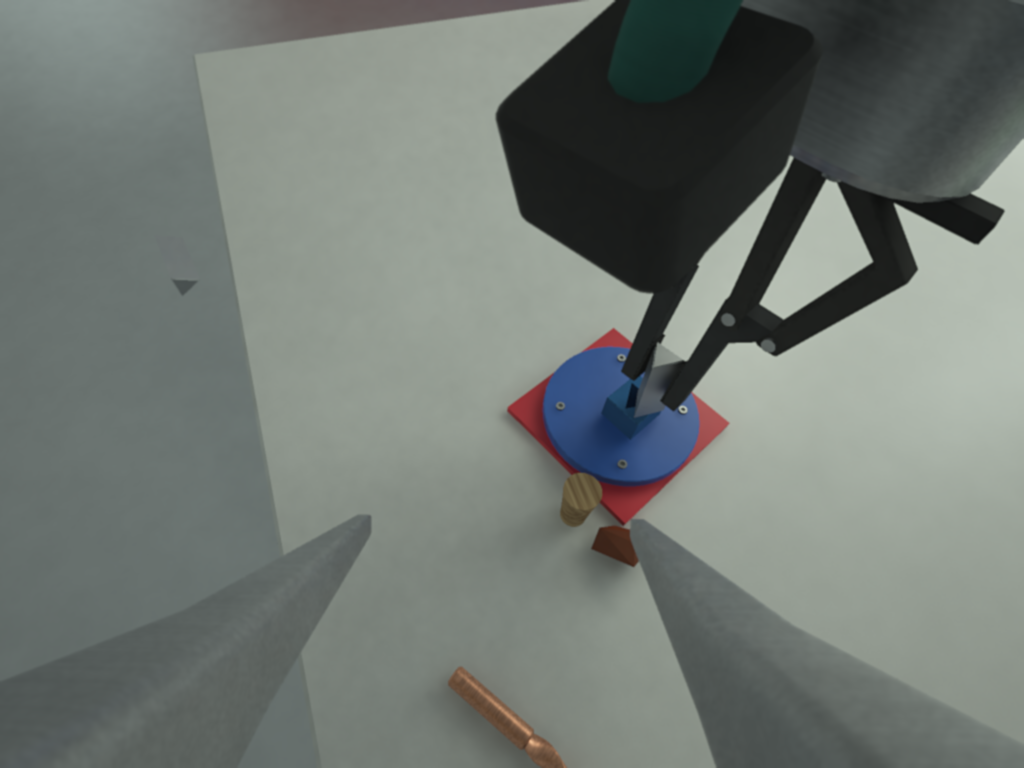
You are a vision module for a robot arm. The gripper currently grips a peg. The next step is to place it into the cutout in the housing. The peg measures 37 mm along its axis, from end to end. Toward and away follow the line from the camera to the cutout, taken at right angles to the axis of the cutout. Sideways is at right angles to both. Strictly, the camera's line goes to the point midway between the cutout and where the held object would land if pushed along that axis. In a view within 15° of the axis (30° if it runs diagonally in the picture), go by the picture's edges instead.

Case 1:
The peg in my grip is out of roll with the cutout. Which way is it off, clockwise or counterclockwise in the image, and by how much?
Counterclockwise, by 4°.

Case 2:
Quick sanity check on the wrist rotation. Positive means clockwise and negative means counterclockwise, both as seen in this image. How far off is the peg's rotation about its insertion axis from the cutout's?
-4°

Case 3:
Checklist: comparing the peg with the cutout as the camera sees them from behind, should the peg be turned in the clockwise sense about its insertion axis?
Yes

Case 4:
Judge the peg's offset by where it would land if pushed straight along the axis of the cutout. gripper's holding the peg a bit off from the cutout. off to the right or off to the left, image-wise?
to the right

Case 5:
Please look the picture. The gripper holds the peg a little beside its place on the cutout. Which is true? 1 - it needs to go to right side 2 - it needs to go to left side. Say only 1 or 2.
2

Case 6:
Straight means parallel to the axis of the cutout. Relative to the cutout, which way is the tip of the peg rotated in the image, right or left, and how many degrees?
Right, 3 degrees

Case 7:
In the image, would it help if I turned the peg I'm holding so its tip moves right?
No

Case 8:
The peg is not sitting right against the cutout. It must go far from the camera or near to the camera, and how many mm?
Far from the camera, by 4.6 mm.

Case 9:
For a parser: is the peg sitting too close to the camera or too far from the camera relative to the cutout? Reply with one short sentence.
It is too close to the camera.

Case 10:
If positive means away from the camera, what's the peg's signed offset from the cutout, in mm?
-4.6 mm
